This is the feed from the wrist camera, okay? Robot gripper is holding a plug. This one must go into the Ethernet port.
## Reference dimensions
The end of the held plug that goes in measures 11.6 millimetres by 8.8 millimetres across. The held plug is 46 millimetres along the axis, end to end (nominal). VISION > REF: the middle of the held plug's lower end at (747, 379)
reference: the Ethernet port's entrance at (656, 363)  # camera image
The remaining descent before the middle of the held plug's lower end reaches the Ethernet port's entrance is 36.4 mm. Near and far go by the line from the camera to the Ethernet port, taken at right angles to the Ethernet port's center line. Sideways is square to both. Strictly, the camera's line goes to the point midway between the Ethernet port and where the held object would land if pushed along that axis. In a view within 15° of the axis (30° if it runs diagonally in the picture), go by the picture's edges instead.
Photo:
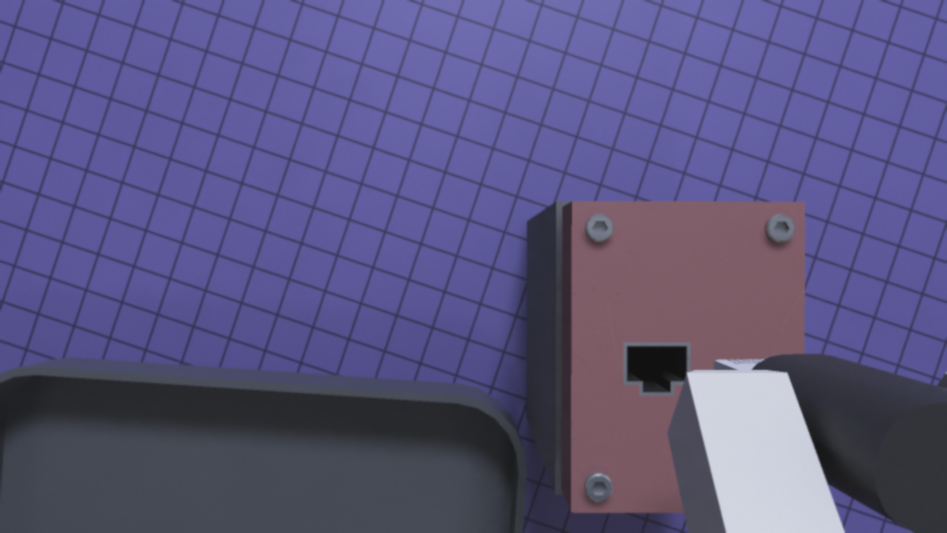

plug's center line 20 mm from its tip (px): (817, 409)
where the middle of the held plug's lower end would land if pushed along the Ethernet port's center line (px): (683, 352)
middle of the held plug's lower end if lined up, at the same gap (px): (712, 394)
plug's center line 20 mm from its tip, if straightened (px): (802, 403)

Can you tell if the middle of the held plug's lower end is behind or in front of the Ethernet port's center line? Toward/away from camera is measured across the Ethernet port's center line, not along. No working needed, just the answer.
behind

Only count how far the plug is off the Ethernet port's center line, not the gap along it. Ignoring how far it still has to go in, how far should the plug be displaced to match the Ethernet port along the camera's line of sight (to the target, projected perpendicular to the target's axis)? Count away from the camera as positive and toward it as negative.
-4.0 mm

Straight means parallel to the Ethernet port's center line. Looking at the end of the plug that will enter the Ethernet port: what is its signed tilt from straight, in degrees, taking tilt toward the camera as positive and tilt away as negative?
6°

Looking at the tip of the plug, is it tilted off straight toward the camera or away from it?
Toward

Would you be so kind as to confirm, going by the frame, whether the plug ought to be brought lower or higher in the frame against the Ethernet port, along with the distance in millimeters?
Lower, 4.4 mm
